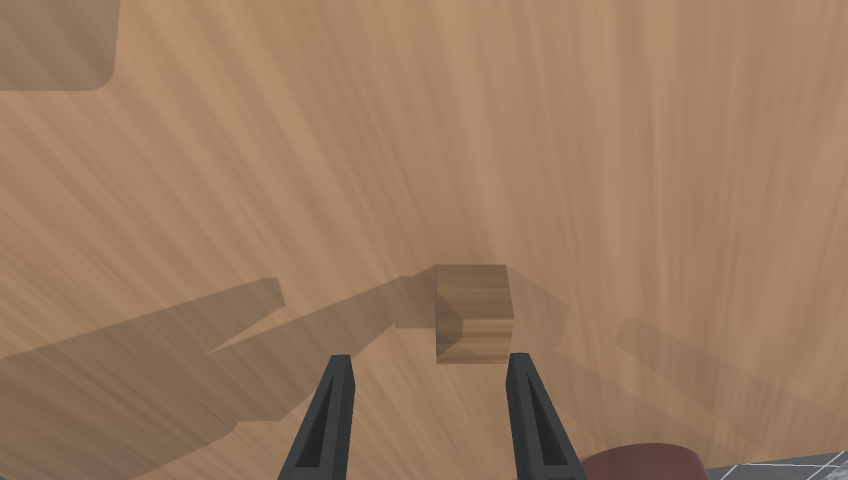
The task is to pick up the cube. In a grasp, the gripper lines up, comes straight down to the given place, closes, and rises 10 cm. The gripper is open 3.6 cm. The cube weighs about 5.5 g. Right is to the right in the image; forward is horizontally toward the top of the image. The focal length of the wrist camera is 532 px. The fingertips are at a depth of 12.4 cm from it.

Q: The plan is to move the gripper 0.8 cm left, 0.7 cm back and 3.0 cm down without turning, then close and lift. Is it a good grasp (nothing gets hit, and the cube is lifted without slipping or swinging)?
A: No.
